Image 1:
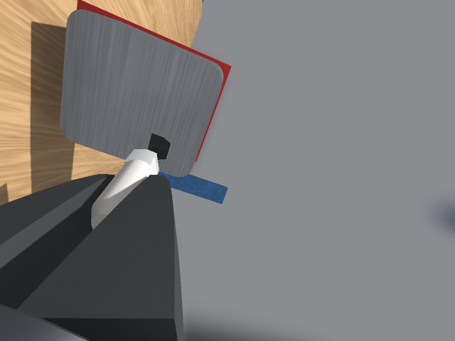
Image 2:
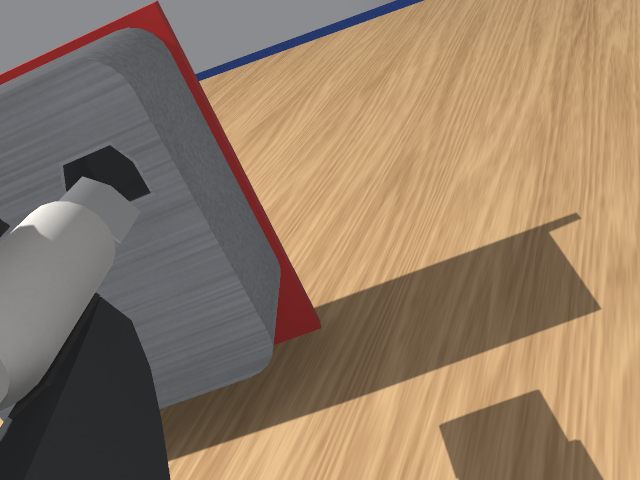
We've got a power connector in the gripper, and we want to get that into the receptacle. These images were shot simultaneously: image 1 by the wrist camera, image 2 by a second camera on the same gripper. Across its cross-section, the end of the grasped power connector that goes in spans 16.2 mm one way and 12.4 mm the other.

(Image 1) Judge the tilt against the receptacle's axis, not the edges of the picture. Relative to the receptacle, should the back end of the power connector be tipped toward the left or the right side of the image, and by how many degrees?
Toward the left side, 2 degrees
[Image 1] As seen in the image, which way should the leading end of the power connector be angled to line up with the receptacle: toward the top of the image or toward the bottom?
bottom
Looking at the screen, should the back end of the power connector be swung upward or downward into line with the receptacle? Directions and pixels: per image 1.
upward
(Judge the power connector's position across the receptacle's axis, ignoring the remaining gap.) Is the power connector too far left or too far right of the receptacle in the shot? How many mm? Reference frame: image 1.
Left, 2.0 mm
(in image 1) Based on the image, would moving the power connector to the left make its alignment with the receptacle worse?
Yes
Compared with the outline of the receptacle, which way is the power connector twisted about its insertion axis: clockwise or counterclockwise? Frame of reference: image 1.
It's twisted counterclockwise.
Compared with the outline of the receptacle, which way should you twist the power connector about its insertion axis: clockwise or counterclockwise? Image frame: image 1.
Twist it clockwise.
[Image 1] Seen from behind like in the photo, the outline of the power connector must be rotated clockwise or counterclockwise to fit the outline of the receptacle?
clockwise
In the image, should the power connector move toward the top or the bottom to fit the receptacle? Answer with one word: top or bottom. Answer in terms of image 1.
top
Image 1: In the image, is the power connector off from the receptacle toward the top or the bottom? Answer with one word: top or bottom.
bottom
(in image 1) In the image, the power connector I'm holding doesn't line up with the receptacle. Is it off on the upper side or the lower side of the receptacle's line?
lower
